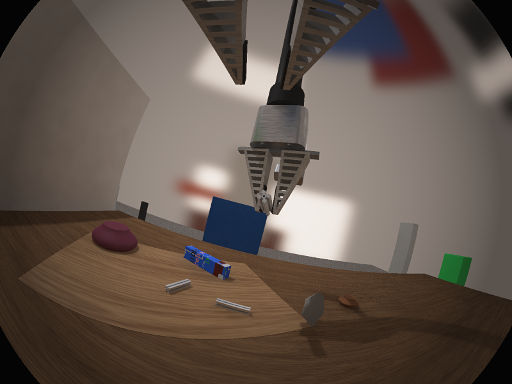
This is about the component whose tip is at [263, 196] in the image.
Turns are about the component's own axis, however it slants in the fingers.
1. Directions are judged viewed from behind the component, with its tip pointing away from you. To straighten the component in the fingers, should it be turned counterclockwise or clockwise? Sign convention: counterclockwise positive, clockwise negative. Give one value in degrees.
-27

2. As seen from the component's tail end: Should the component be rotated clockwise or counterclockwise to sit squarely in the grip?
Clockwise
